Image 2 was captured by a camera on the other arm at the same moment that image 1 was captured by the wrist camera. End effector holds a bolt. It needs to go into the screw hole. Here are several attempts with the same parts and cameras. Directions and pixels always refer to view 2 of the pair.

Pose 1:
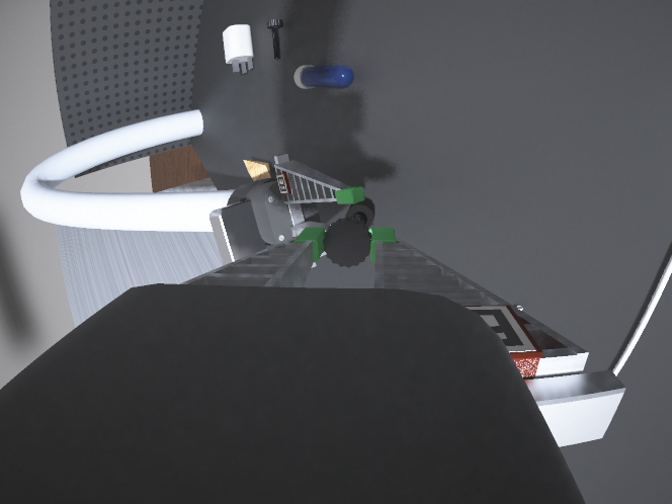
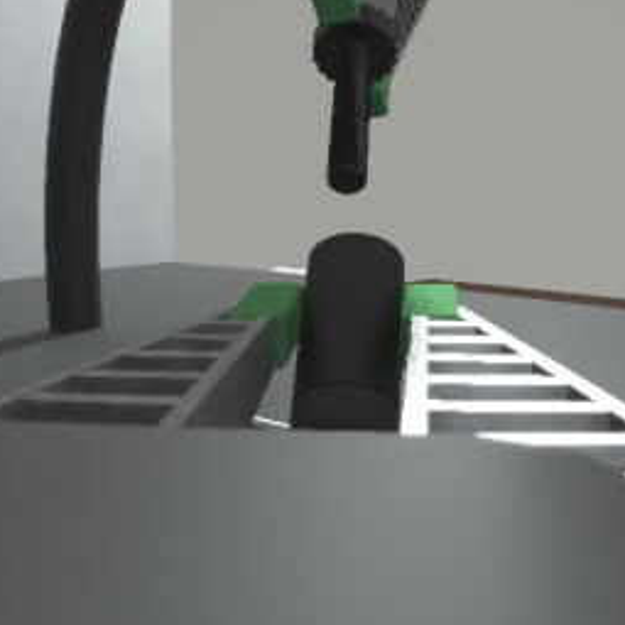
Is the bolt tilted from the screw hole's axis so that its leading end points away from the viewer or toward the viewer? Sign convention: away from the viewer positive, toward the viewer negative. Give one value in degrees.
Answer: 1
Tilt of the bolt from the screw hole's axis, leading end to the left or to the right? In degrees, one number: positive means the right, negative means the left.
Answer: 2
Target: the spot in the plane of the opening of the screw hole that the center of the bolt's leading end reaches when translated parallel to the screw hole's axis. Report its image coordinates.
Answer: (338, 266)

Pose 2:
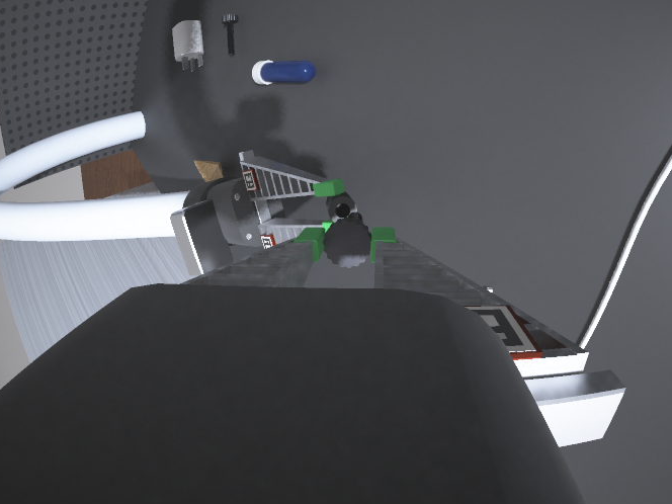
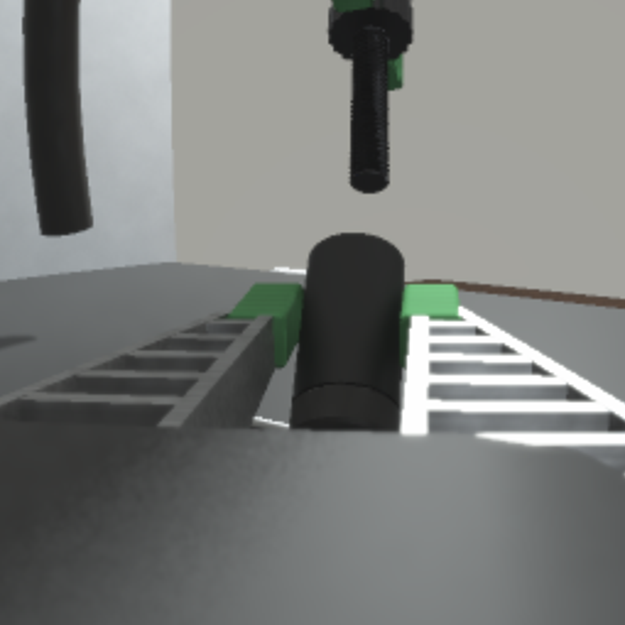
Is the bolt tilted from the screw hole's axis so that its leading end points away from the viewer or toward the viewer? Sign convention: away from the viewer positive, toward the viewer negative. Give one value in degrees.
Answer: 10
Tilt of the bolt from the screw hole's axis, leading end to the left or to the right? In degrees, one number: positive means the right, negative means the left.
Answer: 3
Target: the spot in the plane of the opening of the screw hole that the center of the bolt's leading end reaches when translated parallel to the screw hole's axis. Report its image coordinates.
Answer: (362, 279)

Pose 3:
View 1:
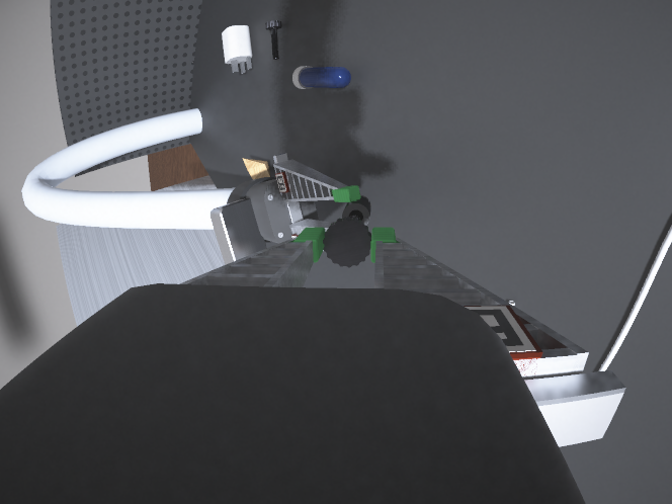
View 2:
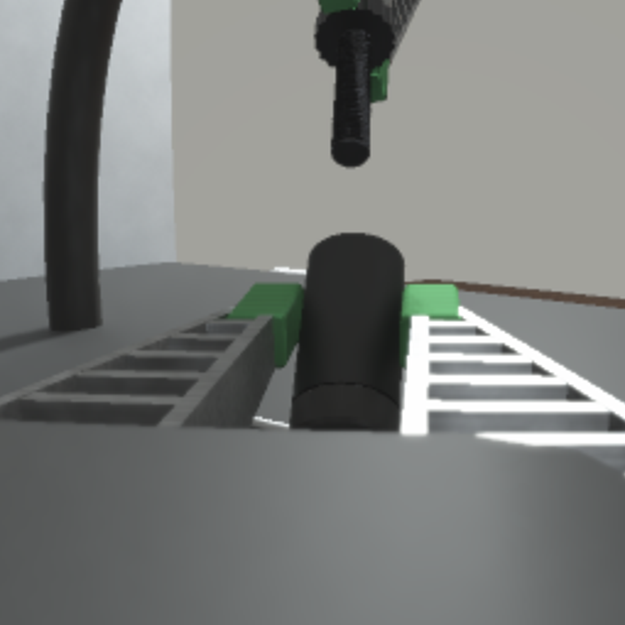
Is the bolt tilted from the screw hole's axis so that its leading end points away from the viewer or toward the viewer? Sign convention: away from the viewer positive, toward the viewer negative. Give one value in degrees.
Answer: -1
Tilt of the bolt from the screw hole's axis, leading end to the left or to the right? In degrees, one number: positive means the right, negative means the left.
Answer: 2
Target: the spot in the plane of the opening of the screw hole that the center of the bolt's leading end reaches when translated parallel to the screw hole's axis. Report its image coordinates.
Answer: (339, 271)
